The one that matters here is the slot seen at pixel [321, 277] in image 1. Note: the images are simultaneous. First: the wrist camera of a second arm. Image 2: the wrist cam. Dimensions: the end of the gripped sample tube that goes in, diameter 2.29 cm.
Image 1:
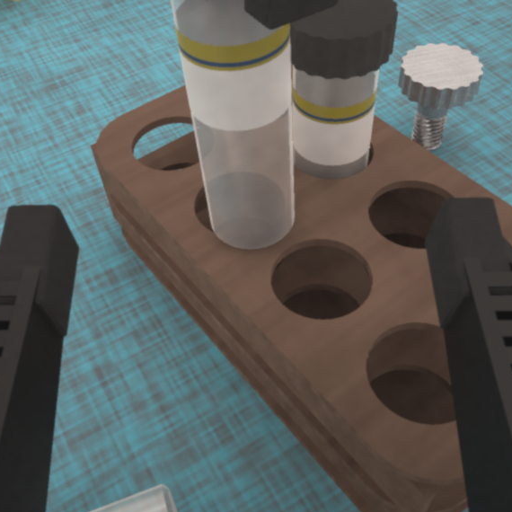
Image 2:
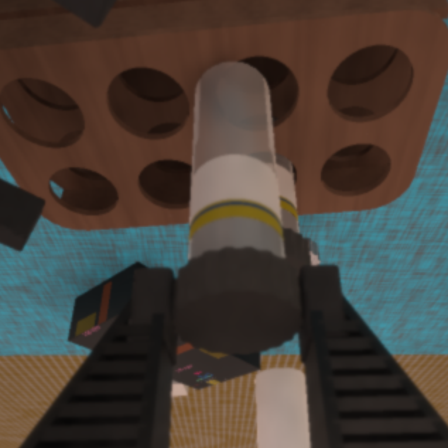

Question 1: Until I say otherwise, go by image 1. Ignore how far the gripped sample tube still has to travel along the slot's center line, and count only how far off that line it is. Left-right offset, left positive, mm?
17.8 mm
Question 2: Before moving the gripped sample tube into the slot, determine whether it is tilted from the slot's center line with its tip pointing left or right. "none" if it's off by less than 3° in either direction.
none
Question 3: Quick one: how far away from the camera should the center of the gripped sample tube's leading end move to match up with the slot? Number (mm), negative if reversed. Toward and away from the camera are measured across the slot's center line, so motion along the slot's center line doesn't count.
-20.0
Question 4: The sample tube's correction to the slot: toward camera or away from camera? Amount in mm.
Toward camera, 20.0 mm.
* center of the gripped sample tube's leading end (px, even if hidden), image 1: [252, 219]
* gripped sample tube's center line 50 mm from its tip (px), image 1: [236, 59]
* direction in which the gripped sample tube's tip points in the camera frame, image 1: [0.06, 0.63, 0.78]
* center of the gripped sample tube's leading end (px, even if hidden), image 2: [232, 95]
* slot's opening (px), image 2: [148, 106]
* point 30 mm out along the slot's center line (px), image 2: [140, 174]
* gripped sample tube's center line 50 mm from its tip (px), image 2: [235, 217]
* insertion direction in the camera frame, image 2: [-0.02, -0.86, 0.50]
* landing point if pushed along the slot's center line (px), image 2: [232, 95]
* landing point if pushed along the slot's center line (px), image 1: [252, 220]
